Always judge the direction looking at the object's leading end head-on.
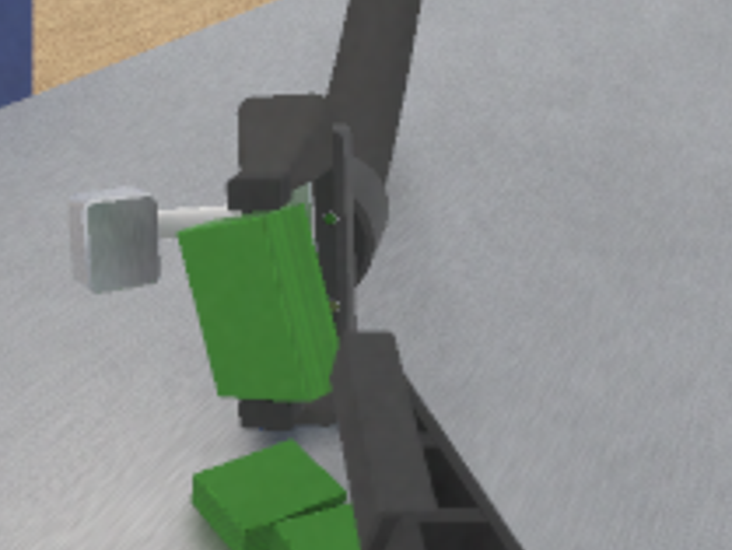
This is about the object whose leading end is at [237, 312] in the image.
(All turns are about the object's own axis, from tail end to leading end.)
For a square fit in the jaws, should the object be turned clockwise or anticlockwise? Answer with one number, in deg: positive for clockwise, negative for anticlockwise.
13
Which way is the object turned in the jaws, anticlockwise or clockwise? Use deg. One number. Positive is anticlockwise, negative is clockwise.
13
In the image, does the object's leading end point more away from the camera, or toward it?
Toward
